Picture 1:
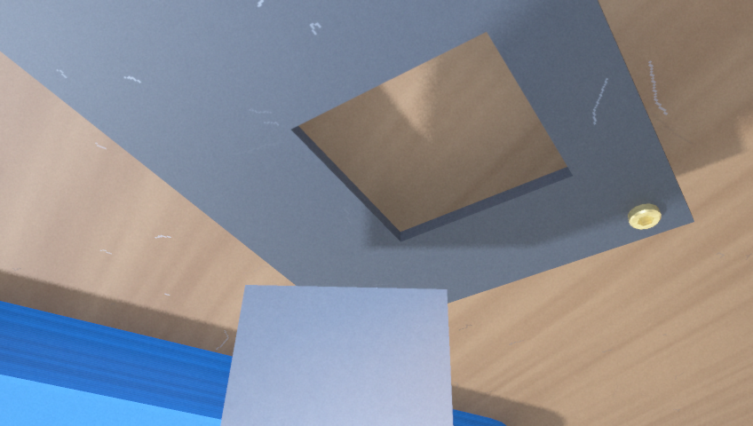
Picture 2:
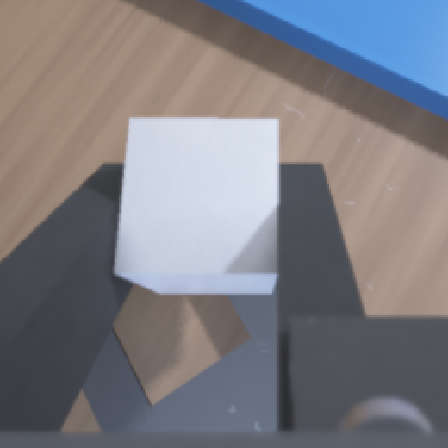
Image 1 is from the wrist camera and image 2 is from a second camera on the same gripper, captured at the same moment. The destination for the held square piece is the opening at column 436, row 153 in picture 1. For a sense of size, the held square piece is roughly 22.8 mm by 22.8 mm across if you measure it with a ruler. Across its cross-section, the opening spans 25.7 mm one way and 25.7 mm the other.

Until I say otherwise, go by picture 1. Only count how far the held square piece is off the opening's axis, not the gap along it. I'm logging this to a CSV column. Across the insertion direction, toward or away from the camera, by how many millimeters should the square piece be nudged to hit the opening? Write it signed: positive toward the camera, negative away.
15.7
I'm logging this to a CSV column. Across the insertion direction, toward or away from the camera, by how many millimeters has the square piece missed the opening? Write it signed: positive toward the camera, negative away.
-15.7
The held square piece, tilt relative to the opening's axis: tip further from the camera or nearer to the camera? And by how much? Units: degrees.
Nearer, 1.2°
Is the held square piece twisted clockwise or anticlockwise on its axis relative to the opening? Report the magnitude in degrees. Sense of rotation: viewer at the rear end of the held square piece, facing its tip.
Clockwise, 32.2°
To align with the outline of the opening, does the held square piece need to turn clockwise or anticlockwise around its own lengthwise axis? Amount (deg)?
Anticlockwise, 32.2°
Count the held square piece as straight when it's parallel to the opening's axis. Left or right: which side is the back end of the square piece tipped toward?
Left
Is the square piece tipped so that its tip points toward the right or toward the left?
Its tip points toward the right.
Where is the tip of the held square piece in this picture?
(348, 337)
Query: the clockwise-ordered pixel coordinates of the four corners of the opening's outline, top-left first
(290, 129), (486, 31), (573, 175), (400, 241)
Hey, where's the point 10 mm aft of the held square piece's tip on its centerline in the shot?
(344, 413)
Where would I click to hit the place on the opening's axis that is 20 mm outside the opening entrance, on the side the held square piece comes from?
(447, 287)
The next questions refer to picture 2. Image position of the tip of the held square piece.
(218, 236)
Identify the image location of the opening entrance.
(173, 318)
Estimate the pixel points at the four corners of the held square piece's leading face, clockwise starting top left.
(167, 183), (271, 183), (271, 293), (160, 293)
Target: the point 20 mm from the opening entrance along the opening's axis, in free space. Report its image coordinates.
(158, 318)
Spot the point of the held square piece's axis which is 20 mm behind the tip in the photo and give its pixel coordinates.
(211, 220)
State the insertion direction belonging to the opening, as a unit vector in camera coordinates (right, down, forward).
[0.00, 0.38, 0.93]
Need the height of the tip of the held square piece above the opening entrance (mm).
16.5 mm
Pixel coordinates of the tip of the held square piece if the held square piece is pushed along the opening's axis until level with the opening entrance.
(224, 245)
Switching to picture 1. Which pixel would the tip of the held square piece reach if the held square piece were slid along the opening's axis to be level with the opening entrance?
(352, 234)
